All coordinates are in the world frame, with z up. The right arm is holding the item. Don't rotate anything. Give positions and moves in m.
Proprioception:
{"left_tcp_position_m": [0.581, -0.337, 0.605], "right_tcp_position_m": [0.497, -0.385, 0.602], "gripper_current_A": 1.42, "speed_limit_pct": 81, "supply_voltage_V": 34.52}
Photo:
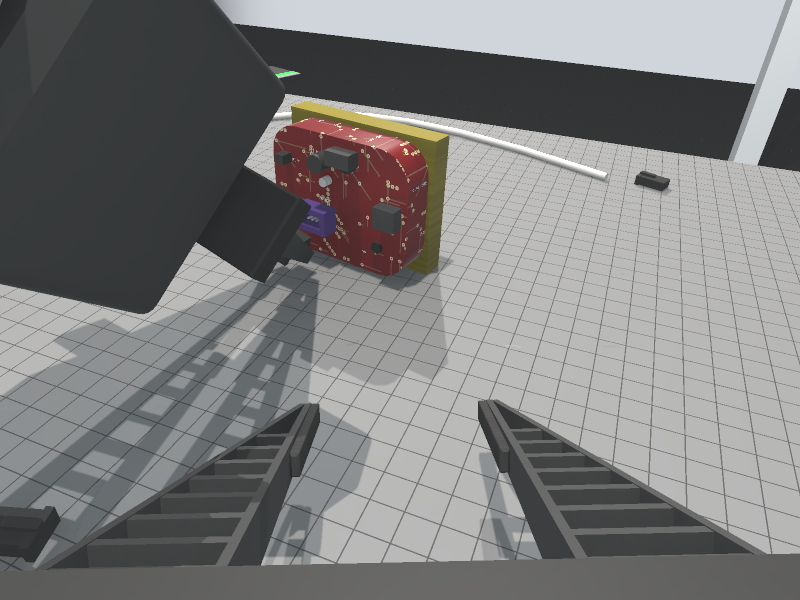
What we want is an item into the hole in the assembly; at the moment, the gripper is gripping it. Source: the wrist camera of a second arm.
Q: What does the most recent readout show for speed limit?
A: 81%
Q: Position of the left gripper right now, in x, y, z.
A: [0.581, -0.337, 0.605]
